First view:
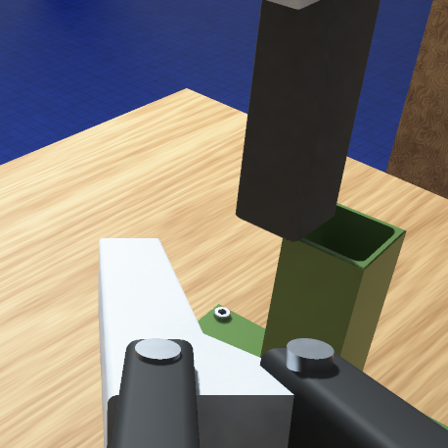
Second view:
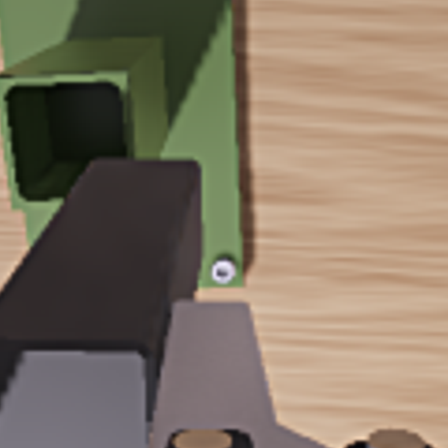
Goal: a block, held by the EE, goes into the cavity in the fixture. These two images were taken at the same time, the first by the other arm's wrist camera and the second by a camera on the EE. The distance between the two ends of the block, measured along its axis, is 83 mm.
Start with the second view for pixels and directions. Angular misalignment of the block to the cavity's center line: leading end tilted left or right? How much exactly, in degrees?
Right, 1.2°
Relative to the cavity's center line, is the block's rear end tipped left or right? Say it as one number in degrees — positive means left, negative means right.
1.2
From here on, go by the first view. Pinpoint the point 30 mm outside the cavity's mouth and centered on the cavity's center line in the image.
[369, 134]
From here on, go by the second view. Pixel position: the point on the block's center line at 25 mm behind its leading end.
[130, 255]
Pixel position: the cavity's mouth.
[68, 142]
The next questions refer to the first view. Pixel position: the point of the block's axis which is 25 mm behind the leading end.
[298, 132]
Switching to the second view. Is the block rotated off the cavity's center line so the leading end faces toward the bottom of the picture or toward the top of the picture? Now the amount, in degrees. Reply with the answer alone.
Up, 1.6°
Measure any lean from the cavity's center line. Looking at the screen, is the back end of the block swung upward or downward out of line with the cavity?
downward
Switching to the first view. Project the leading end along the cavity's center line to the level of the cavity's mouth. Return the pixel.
[280, 236]
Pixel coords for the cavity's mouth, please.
[345, 231]
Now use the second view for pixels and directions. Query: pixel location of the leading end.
[147, 212]
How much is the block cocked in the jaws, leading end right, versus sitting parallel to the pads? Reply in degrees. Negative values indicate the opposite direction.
1.9
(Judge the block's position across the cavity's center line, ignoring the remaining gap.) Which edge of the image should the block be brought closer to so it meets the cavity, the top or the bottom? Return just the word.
top
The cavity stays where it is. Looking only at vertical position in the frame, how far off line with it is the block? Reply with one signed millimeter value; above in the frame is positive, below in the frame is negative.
-11 mm
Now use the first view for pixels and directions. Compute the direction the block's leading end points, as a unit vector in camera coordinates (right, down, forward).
[0.02, 0.80, 0.61]
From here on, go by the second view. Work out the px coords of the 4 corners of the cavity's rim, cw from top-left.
[2, 85], [120, 80], [130, 197], [18, 201]
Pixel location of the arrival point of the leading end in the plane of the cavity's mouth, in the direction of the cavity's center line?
[150, 203]
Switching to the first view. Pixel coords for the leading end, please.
[284, 217]
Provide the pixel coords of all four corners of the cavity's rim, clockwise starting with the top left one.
[292, 232], [330, 202], [398, 230], [361, 263]
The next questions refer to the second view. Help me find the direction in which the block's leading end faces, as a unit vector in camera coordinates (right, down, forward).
[0.03, -0.43, 0.90]
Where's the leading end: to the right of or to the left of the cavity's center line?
Right
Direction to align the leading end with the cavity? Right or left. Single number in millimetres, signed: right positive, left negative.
-15
